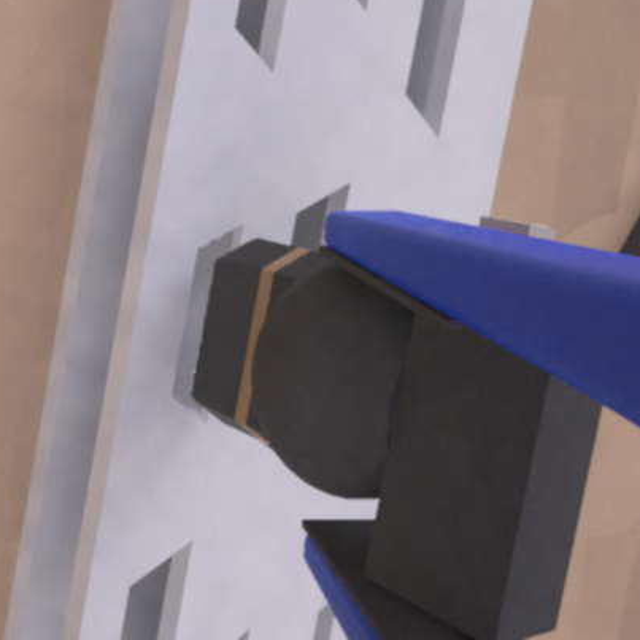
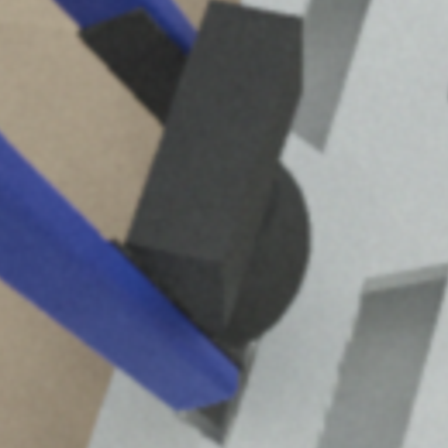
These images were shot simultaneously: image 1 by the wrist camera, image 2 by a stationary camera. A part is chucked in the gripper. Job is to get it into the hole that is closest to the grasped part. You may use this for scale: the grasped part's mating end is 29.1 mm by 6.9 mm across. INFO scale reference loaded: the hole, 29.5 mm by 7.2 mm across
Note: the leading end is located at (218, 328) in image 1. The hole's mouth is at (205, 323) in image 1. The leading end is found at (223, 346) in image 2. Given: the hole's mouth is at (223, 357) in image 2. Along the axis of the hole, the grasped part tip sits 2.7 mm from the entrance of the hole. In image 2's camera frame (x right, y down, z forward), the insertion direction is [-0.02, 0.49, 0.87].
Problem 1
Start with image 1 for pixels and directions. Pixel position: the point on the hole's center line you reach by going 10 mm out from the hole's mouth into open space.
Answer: (255, 341)
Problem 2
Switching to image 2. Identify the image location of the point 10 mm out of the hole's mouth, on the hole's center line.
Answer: (222, 316)
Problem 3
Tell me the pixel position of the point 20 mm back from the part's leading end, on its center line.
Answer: (220, 263)
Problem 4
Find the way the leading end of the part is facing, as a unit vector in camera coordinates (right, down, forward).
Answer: [-0.02, 0.49, 0.87]
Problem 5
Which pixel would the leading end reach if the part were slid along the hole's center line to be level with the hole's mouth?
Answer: (224, 357)
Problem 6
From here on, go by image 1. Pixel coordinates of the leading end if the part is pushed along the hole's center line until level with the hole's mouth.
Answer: (205, 323)
